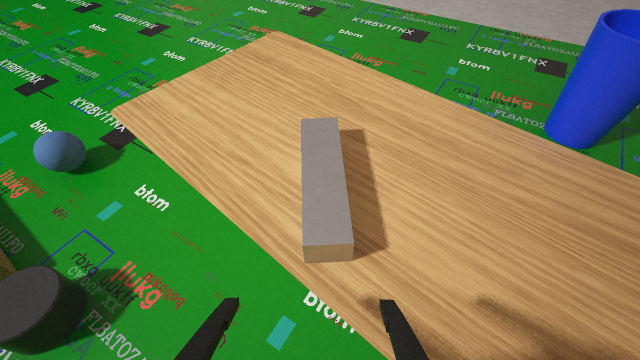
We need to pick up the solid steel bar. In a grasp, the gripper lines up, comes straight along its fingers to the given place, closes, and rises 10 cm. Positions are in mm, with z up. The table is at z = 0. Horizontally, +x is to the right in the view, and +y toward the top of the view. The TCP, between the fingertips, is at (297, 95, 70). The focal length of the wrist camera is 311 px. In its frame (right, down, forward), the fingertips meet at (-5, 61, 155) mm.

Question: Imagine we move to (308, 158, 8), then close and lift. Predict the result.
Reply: It swings in the fingers, since they grip too far from its center of mass.

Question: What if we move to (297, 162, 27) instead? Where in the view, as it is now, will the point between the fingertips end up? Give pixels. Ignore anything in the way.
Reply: (314, 231)

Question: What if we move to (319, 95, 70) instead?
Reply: (352, 302)

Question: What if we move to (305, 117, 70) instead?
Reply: (323, 261)

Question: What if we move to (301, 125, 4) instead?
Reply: (320, 292)
